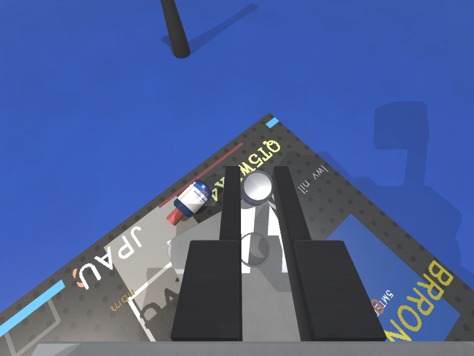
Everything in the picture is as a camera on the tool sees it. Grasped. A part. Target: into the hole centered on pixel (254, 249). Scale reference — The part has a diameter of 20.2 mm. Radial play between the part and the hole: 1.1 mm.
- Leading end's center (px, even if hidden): [254, 192]
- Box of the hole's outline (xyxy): [239, 234, 268, 265]
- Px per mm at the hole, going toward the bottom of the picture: 1.4
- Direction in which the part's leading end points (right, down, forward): [0.00, 0.19, 0.98]
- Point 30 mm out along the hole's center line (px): [261, 254]
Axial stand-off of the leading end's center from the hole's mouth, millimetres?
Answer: Can't tell exactly from nearly end-on: roughly 3 to 19 mm. A look from the side would help.
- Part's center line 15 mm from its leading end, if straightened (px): [257, 187]
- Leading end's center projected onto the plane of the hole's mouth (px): [251, 195]
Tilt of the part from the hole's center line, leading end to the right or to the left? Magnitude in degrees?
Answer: 4° right
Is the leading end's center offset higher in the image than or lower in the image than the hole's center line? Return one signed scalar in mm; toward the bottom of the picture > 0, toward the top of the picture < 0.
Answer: -40.8
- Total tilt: 5°
